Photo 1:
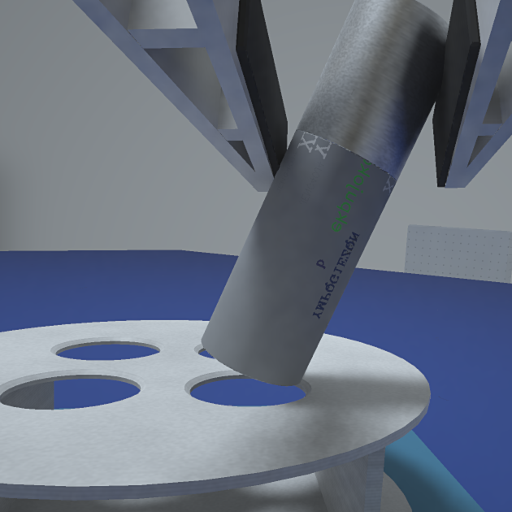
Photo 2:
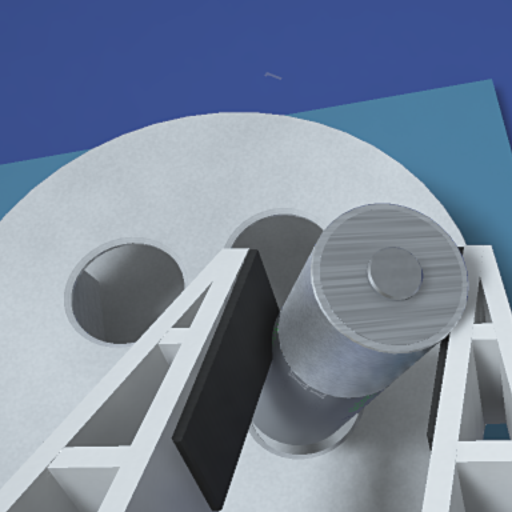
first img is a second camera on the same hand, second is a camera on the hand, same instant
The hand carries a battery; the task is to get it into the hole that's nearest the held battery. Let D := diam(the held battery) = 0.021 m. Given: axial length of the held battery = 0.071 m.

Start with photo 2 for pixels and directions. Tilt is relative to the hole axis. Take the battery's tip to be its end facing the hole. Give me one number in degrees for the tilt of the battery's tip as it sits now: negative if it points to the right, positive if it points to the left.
+22°
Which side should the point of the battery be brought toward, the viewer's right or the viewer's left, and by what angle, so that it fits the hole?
The viewer's right, 22°
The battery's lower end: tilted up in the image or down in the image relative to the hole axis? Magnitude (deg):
1° down
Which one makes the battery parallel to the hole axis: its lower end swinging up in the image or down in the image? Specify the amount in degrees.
1° up
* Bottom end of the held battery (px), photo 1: (251, 360)
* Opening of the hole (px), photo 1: (249, 386)
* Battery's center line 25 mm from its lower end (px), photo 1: (305, 246)
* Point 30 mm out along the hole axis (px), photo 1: (256, 234)
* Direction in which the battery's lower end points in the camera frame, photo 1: [-0.44, 0.89, 0.11]
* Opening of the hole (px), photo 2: (304, 398)
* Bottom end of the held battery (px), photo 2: (299, 393)
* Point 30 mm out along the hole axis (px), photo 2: (267, 359)
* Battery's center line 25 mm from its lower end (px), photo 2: (324, 361)
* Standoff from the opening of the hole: 5 mm
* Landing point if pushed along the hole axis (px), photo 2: (305, 399)
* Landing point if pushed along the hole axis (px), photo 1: (250, 386)
